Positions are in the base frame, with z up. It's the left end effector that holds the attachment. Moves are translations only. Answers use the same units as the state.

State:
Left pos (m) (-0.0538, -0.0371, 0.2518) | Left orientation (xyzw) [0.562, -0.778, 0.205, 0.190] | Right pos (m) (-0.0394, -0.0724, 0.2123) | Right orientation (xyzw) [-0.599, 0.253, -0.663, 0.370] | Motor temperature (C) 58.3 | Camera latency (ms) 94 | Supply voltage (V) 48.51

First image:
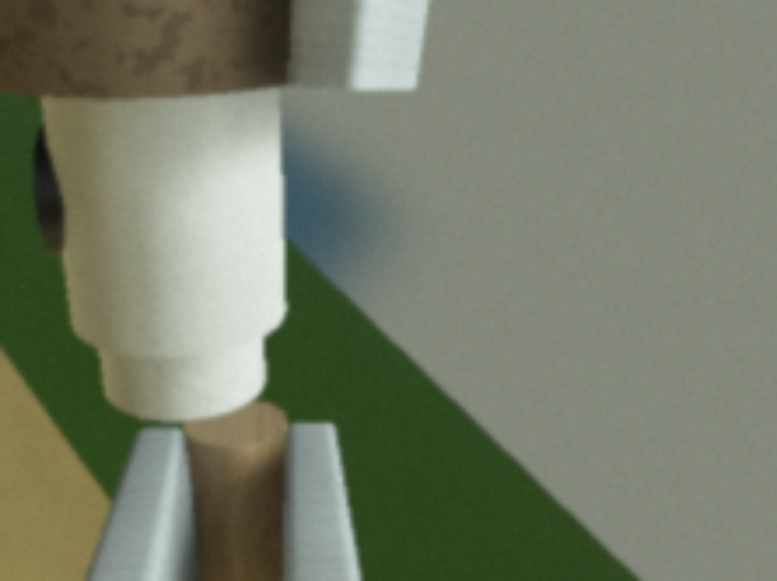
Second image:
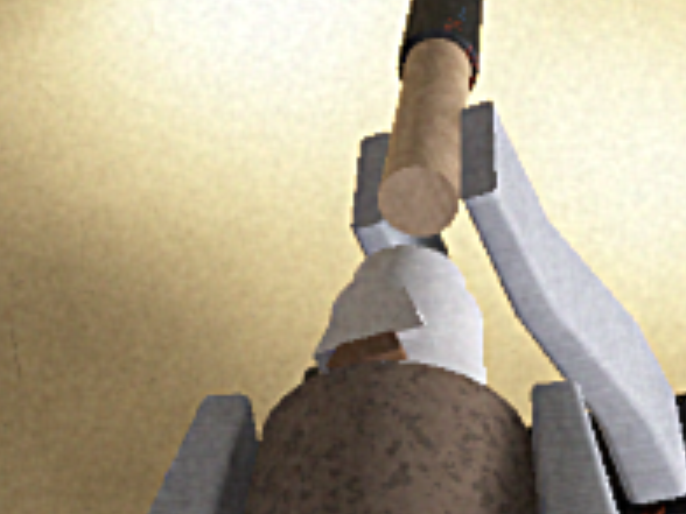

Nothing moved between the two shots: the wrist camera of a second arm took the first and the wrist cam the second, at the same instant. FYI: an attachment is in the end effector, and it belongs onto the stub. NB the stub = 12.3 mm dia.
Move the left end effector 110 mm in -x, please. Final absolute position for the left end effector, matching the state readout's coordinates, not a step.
(-0.1638, -0.0371, 0.2518)
